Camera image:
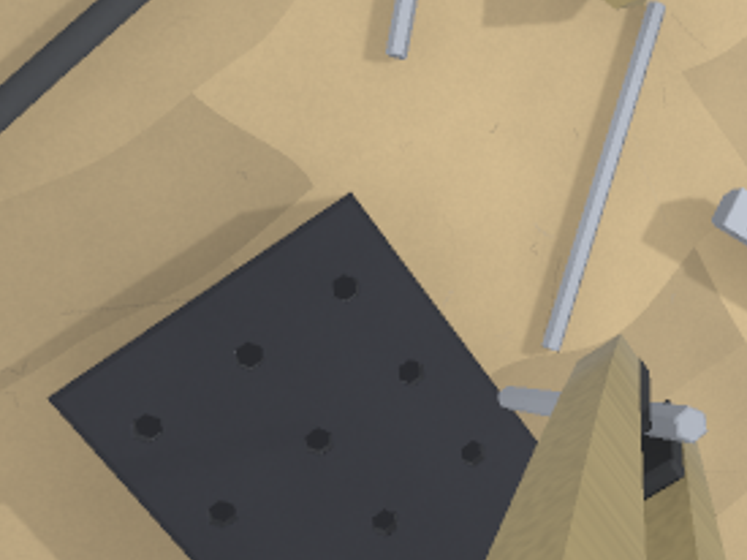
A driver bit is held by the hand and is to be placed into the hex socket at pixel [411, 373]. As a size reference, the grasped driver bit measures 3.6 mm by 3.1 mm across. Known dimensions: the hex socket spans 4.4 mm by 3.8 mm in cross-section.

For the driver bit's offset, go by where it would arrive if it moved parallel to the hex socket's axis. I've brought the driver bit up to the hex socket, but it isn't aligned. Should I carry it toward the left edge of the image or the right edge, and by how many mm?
The left edge, 11.8 mm
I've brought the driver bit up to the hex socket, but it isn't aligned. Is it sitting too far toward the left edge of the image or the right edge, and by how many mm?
The right edge, 11.8 mm
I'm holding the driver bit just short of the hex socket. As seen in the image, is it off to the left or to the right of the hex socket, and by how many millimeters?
To the right, 11.8 mm
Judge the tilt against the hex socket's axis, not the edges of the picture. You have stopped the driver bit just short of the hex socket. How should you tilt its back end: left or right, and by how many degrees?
Left, 2.1°
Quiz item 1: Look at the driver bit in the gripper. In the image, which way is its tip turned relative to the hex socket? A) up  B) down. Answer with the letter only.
B
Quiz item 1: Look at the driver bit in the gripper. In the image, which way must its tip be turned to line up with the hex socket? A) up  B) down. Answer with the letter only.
A
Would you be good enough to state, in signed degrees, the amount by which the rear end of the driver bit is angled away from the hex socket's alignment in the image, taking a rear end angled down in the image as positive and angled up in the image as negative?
-4.8°
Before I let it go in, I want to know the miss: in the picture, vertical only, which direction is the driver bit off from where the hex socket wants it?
Down
